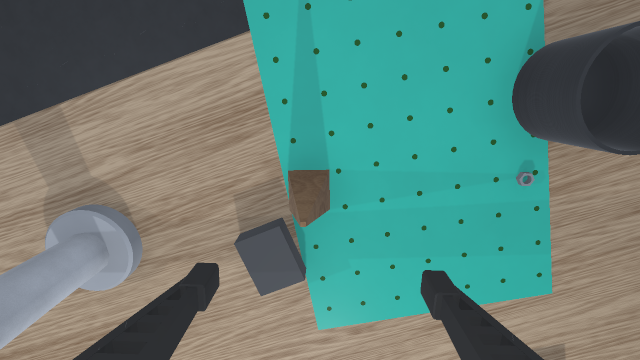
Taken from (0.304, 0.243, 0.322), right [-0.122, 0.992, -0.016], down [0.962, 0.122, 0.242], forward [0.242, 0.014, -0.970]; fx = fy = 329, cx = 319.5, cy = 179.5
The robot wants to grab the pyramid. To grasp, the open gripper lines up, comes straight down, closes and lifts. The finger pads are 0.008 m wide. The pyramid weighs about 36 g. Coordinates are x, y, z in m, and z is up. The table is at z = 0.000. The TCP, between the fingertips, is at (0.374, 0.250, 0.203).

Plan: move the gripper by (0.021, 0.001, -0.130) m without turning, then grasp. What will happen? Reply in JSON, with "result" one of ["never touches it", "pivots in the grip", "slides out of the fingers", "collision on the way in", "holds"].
{"result": "holds"}

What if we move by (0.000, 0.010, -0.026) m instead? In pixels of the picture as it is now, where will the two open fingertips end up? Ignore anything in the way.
(257, 249) and (427, 254)

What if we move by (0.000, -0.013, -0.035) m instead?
(215, 235) and (376, 240)

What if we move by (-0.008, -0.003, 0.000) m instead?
(212, 255) and (417, 262)
